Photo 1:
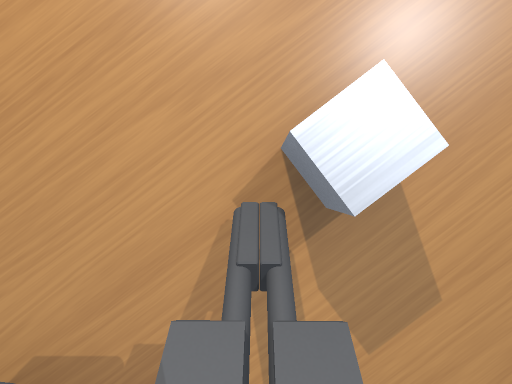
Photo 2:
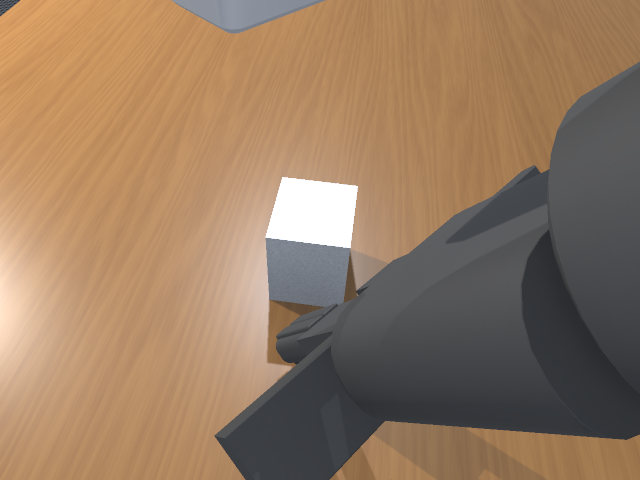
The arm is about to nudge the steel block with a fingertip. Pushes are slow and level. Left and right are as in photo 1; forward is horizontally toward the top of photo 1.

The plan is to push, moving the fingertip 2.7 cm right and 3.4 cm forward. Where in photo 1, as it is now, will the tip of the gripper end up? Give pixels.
(328, 129)

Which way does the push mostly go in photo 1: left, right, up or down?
up

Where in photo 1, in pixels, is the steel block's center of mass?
(349, 146)

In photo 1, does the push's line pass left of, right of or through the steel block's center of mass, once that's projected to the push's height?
Left of it

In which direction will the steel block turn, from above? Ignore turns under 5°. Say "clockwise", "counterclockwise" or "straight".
clockwise
